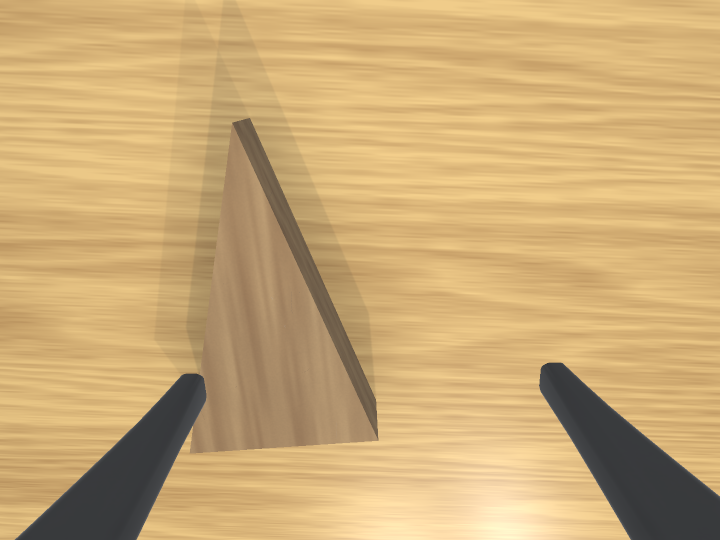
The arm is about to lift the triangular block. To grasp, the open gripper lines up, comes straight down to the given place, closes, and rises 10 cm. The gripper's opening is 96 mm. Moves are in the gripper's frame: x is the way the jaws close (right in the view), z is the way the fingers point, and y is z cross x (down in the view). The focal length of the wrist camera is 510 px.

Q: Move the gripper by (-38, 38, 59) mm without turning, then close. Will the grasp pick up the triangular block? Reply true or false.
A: true

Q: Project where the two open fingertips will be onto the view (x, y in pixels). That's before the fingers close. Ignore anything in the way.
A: (167, 390) and (395, 384)

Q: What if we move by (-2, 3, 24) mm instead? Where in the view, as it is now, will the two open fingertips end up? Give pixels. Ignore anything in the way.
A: (220, 357) and (509, 348)

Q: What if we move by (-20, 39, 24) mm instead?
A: (182, 446) and (451, 438)

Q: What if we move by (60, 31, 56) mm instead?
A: (399, 373) and (633, 365)

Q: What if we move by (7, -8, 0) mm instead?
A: (227, 360) and (568, 350)

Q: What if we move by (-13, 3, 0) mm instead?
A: (163, 396) and (495, 386)
